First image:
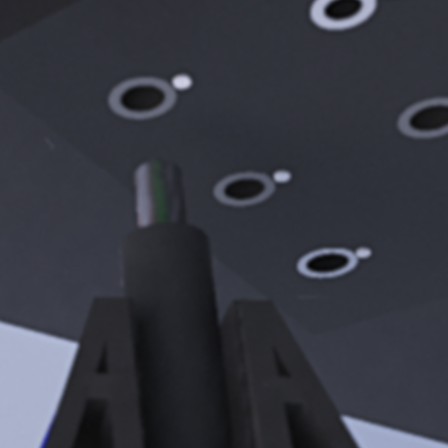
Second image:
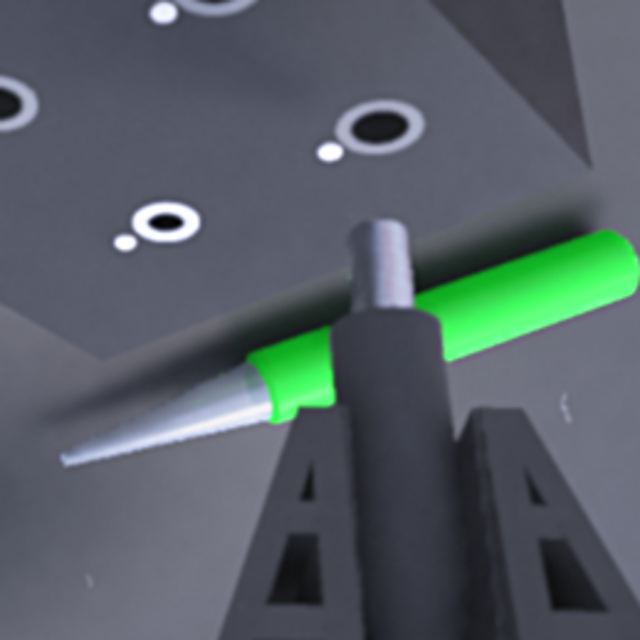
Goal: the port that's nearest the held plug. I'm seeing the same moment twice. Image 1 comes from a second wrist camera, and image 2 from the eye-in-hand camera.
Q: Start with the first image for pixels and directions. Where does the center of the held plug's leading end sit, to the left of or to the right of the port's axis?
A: Right
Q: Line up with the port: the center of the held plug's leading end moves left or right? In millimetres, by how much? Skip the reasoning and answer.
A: 1.2 mm left
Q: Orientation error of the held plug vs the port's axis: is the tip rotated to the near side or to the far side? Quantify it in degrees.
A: 2° to the far side
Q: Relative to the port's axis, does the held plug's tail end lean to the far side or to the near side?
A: Near side
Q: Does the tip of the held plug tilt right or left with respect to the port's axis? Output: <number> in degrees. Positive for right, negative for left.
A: 0
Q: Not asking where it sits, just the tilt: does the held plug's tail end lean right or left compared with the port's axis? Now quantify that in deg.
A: 0°
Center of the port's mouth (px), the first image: (142, 98)
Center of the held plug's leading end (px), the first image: (157, 168)
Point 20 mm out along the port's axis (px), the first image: (153, 234)
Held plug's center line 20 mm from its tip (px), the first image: (170, 314)
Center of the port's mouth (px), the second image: (379, 127)
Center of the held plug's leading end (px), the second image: (376, 228)
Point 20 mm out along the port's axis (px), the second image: (396, 306)
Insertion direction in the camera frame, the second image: [0.02, -0.86, 0.50]
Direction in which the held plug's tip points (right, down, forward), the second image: [0.02, -0.88, 0.48]
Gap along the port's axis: 11.2 mm
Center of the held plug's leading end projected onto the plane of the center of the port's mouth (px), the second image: (367, 132)
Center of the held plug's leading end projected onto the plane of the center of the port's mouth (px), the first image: (151, 94)
